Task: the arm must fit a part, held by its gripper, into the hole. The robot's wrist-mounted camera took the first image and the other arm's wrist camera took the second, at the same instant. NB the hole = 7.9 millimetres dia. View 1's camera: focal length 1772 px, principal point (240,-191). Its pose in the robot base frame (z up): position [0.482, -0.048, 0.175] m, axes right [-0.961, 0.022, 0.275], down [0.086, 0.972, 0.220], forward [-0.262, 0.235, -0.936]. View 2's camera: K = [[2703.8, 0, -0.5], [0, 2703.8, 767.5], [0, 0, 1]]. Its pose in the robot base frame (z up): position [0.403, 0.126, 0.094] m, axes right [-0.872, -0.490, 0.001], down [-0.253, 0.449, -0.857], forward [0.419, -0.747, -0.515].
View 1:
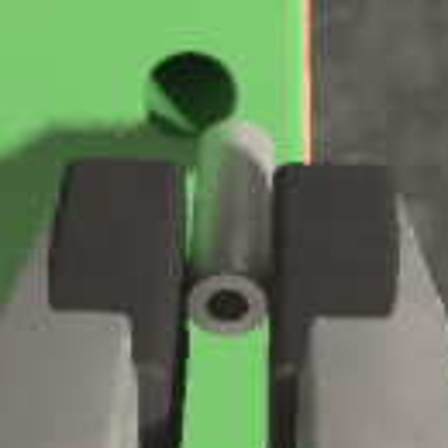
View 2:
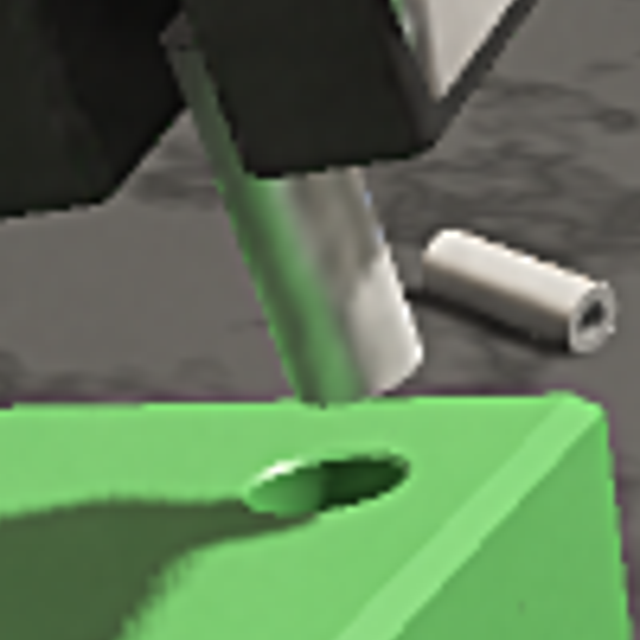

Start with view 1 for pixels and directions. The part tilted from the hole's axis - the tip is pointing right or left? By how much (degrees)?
5° right
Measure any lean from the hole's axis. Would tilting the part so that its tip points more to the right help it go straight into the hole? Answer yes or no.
no
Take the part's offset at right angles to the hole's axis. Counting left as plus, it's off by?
-3.6 mm
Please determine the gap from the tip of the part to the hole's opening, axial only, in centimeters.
0.64
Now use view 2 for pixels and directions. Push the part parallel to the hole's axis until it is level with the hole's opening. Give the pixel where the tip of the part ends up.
(376,497)
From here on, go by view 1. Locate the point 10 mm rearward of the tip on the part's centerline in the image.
(231,230)
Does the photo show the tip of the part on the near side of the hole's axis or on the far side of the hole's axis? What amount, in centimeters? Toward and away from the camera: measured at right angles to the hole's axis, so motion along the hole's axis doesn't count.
0.24 cm to the far side
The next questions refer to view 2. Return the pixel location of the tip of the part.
(357,371)
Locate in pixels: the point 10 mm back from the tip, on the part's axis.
(290,183)
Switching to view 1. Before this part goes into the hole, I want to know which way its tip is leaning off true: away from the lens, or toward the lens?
Toward the lens
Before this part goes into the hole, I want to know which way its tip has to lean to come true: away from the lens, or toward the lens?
Away from the lens
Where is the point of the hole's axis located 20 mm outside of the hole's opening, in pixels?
(193,201)
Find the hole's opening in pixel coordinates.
(188,97)
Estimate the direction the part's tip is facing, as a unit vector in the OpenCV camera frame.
[0.03, -0.44, 0.90]
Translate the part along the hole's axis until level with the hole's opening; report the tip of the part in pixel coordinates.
(232,119)
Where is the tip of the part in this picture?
(235,150)
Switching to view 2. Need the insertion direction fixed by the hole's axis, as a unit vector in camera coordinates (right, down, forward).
[0.20, 0.89, 0.41]
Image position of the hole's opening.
(324,481)
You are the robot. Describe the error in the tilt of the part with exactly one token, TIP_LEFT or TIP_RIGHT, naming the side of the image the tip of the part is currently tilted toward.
TIP_RIGHT
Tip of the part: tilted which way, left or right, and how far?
10° to the right
